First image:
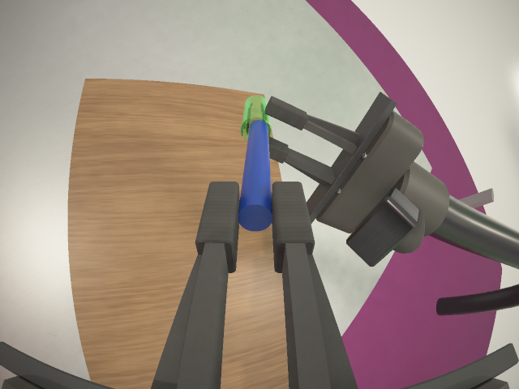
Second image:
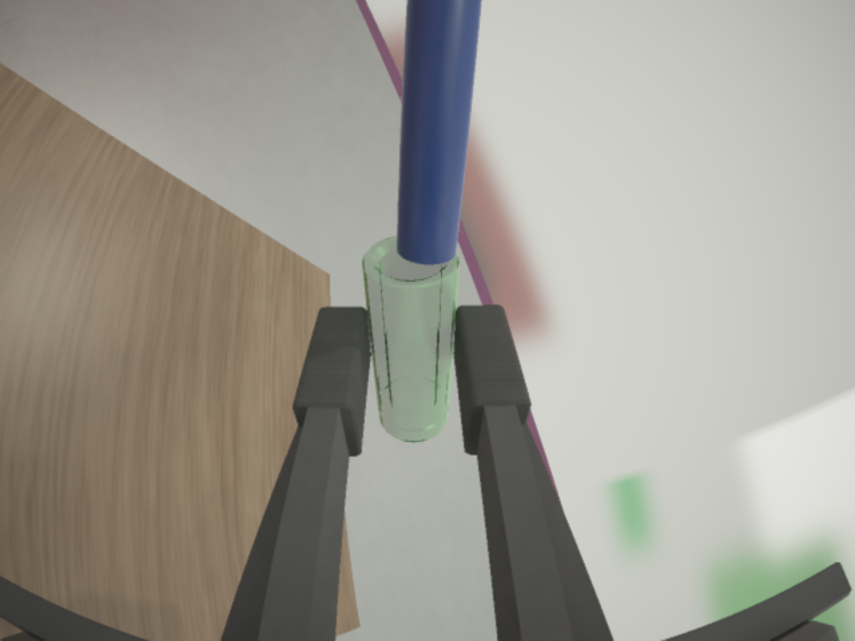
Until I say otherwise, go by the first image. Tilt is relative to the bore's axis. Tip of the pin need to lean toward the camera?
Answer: Yes
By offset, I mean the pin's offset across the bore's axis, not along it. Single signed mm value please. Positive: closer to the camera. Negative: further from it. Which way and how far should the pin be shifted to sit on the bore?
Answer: -2.6
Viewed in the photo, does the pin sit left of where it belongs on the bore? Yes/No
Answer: No
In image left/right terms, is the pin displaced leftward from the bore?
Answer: No
